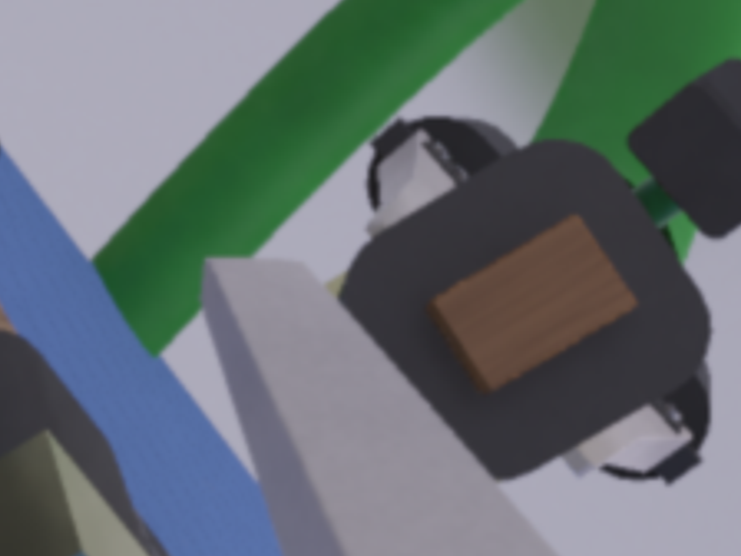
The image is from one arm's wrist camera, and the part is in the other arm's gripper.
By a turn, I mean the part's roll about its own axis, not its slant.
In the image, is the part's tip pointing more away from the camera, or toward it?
Toward

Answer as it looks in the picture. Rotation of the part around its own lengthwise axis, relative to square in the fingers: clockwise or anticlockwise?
Clockwise

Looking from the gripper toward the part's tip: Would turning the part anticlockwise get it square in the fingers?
No

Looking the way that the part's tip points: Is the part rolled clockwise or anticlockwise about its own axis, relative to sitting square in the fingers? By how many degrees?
Anticlockwise, 8 degrees

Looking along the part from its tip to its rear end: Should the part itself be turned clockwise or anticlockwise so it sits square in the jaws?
Anticlockwise
